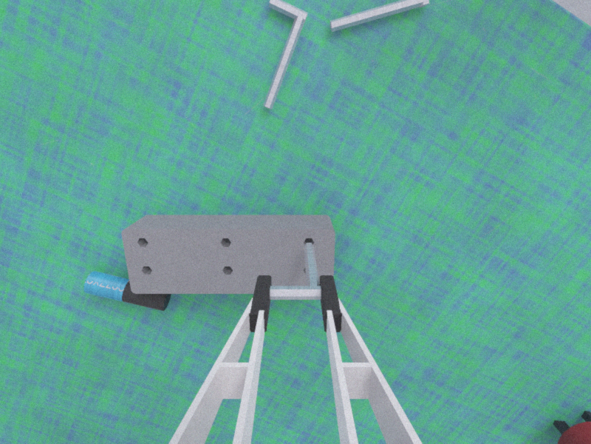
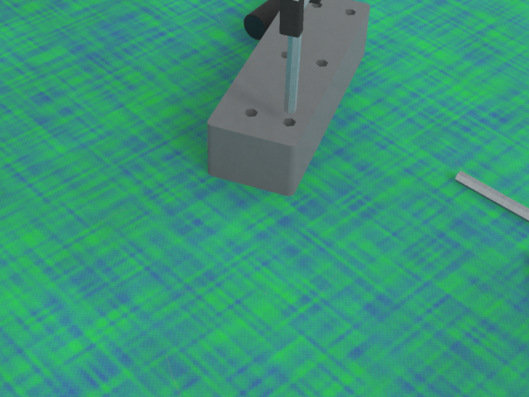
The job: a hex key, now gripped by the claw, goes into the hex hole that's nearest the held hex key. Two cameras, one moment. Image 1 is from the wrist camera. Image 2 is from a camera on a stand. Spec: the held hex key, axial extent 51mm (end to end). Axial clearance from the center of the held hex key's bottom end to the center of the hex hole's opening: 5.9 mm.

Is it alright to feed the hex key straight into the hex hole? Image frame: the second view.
Yes. It's lined up and straight, so push it straight in.
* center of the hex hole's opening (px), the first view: [308, 242]
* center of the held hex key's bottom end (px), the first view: [308, 246]
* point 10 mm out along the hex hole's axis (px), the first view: [309, 249]
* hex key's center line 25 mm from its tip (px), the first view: [311, 266]
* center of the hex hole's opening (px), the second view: [289, 122]
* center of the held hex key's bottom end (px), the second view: [289, 110]
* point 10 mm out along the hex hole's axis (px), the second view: [290, 102]
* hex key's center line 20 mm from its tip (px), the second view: [292, 70]
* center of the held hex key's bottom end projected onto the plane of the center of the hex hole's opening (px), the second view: [289, 121]
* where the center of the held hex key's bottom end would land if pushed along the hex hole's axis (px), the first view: [308, 242]
